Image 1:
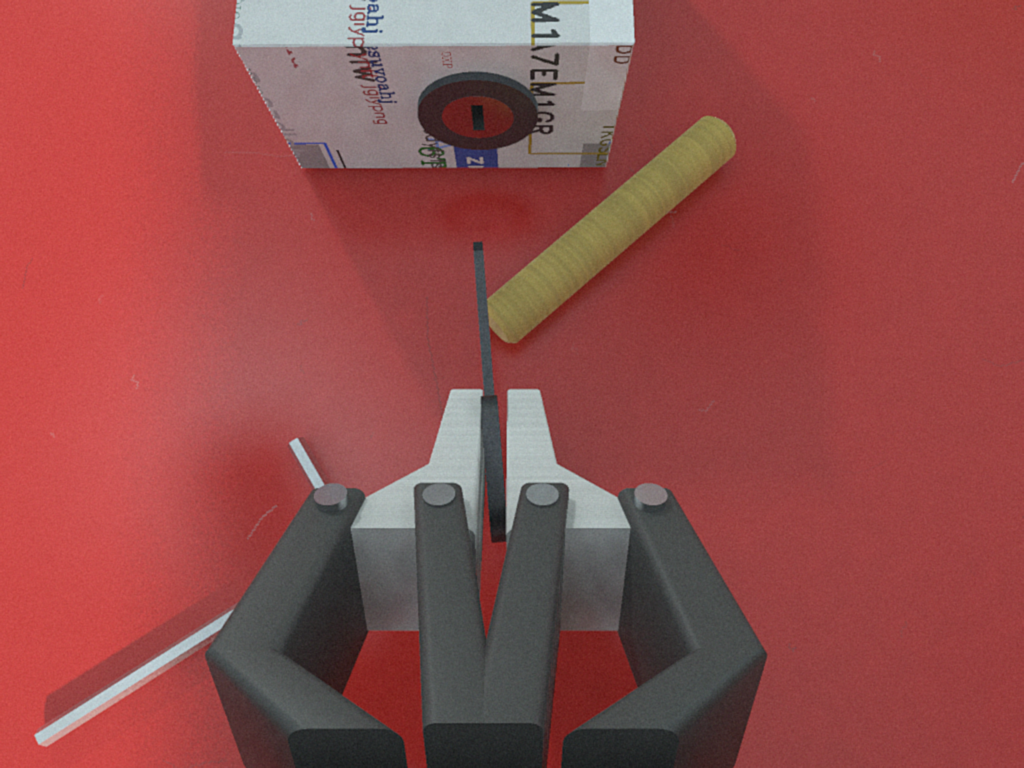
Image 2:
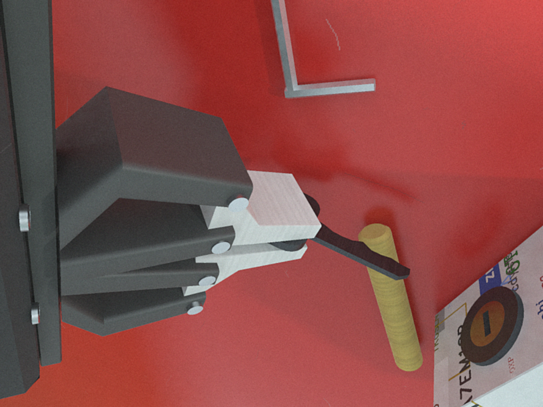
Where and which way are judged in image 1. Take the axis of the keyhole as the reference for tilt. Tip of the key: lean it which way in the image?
Right

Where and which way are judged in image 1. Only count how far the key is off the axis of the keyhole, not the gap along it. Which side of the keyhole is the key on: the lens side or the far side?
the far side

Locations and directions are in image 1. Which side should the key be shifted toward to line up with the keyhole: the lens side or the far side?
the lens side

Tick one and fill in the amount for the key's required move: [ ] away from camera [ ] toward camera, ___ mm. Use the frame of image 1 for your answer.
Toward camera, 3.2 mm
